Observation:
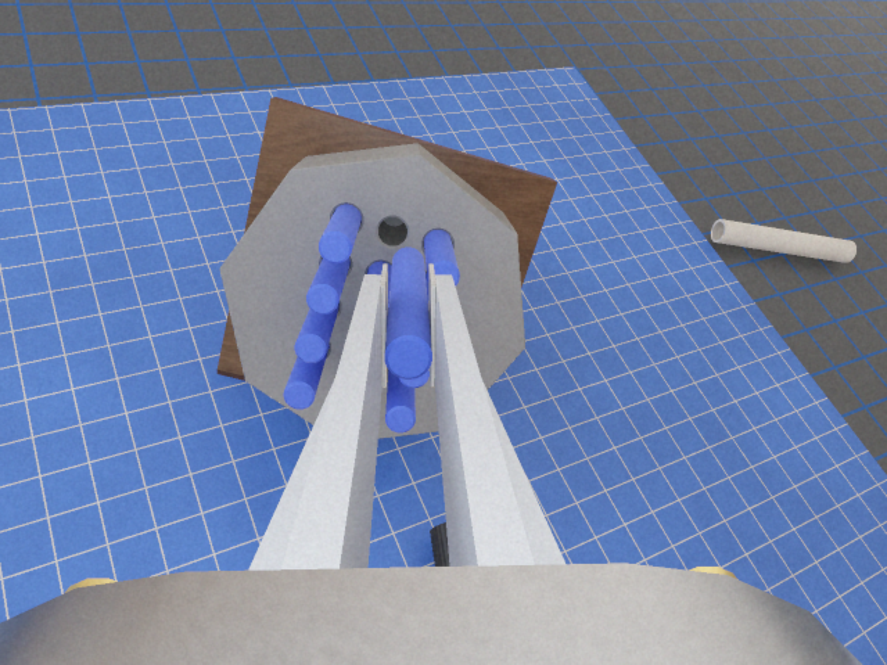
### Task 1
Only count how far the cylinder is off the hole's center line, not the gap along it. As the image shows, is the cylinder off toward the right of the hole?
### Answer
Yes

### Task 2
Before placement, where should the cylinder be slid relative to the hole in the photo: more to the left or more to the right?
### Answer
It should be slid more to the left.

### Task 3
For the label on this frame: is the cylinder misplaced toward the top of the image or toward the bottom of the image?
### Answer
Bottom
